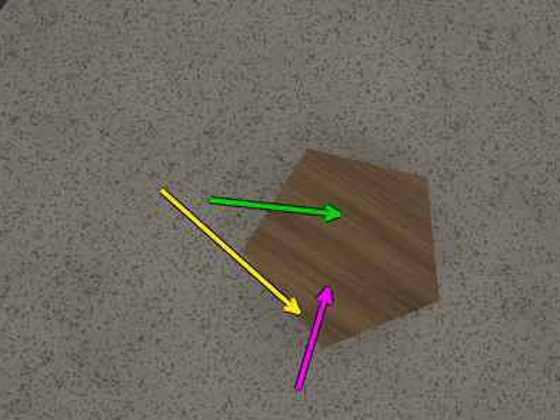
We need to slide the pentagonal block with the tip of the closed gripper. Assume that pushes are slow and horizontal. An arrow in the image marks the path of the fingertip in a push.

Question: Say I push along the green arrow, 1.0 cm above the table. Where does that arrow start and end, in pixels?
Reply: From [210, 200] to [338, 214]

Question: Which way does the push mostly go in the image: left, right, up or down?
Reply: right

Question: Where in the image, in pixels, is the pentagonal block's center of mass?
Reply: [342, 249]

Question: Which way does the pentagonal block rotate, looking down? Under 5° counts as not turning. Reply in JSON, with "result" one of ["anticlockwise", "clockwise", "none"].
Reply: {"result": "clockwise"}
